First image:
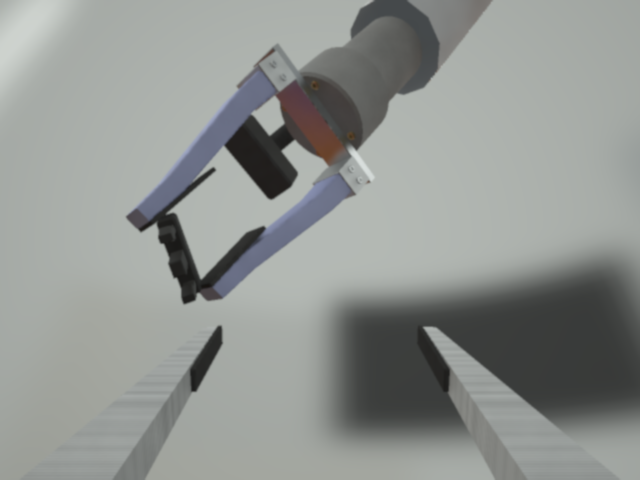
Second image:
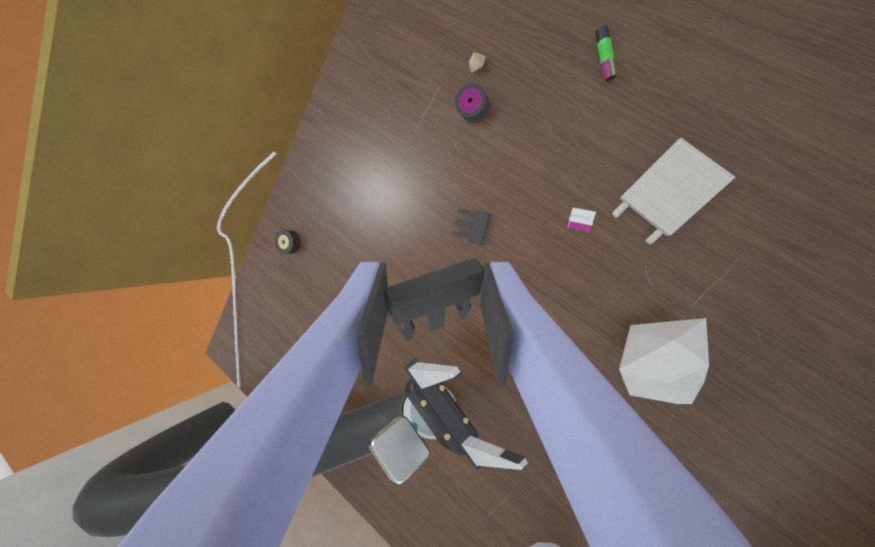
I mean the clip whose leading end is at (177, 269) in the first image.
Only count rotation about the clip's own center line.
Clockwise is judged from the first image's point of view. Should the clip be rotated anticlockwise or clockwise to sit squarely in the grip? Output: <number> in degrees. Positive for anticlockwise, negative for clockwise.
22
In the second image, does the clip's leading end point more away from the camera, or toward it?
Away
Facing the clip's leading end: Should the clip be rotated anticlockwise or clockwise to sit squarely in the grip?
Anticlockwise
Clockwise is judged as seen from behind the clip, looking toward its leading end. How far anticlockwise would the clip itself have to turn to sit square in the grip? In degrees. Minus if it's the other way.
-22
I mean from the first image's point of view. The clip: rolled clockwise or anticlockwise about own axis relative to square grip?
Clockwise
